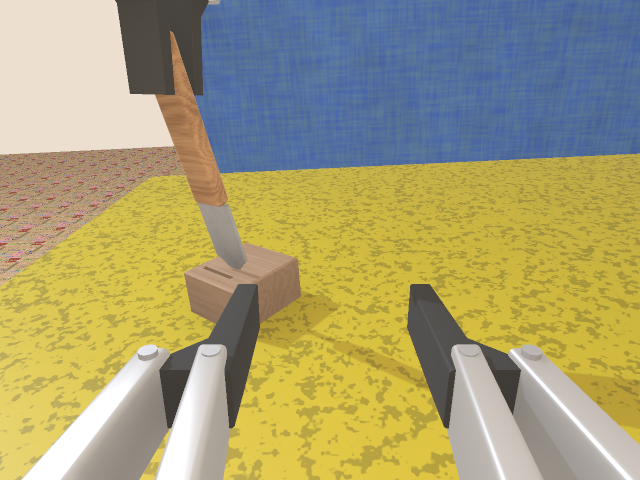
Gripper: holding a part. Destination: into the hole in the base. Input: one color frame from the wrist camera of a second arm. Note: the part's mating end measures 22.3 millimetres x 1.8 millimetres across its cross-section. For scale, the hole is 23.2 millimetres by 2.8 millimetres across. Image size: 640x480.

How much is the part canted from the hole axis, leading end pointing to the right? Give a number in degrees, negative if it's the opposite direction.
10
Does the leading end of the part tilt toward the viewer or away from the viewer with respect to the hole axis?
away
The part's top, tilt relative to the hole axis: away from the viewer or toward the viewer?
toward
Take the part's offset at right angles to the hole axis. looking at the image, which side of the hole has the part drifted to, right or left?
right
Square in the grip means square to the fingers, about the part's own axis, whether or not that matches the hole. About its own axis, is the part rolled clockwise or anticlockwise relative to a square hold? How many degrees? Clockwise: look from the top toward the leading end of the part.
21° clockwise
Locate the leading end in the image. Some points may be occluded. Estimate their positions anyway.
(235, 268)
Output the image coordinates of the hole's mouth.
(218, 272)
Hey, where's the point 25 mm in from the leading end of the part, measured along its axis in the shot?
(222, 230)
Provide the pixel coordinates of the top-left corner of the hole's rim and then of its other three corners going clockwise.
(203, 267), (206, 266), (233, 276), (230, 278)
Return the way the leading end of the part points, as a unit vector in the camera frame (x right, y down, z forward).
[0.18, 0.82, 0.54]
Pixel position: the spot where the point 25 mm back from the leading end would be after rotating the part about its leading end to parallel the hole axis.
(229, 226)
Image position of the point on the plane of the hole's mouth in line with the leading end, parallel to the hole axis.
(235, 269)
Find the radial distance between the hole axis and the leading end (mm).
9.9
